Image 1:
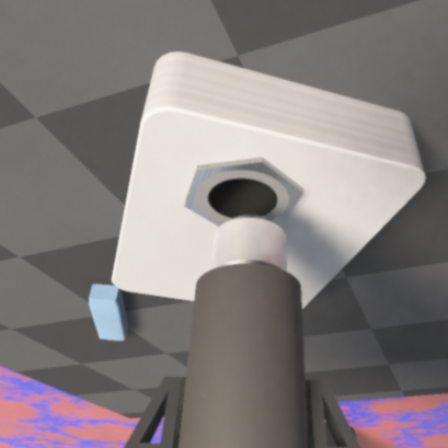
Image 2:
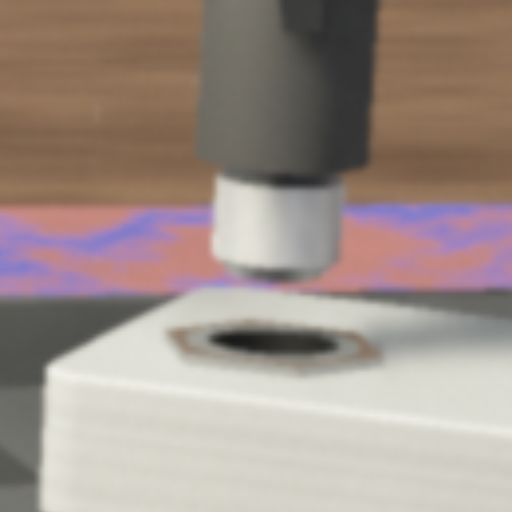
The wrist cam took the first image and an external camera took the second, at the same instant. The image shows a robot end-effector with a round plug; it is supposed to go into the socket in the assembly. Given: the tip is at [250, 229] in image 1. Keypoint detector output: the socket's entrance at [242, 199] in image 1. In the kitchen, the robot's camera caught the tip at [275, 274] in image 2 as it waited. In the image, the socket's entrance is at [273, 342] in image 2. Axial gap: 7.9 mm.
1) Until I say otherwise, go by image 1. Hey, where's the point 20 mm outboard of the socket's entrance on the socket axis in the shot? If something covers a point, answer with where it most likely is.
[239, 280]
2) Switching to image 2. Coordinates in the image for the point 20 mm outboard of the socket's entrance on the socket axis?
[283, 177]
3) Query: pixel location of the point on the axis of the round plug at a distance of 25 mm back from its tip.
[287, 66]
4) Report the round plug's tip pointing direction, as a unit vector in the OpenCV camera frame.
[-0.06, 0.97, 0.23]
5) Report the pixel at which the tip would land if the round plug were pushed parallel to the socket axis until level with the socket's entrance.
[271, 339]
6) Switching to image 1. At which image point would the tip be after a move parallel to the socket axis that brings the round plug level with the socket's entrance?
[251, 199]
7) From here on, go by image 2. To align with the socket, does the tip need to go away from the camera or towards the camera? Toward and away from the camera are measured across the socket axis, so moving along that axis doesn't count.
Towards
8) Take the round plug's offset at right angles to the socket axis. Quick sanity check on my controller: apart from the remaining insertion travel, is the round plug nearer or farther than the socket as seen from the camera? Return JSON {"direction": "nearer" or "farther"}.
{"direction": "farther"}
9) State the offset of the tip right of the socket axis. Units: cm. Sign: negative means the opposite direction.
0.0
